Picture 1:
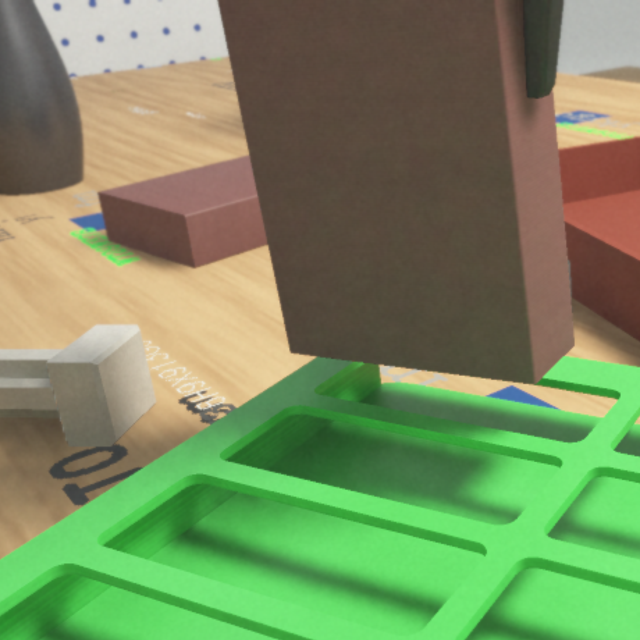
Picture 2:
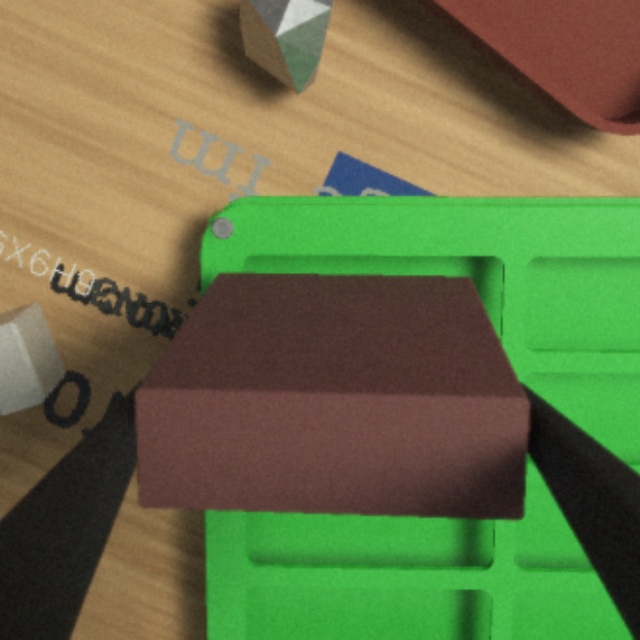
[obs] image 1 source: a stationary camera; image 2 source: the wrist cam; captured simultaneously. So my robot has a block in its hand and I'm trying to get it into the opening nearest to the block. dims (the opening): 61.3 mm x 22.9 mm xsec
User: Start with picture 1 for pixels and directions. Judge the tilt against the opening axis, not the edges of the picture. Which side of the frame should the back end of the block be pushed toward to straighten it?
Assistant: Right

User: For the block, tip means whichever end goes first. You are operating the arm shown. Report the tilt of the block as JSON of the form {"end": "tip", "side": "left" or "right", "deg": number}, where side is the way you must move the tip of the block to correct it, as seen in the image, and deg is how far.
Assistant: {"end": "tip", "side": "left", "deg": 2}

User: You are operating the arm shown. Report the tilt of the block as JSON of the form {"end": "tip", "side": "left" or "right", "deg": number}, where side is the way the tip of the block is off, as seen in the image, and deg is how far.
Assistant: {"end": "tip", "side": "right", "deg": 2}

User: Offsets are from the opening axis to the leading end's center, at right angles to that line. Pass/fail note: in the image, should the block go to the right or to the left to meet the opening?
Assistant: To the right

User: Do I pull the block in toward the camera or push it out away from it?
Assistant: Pull it in toward the camera, 3.4 mm.
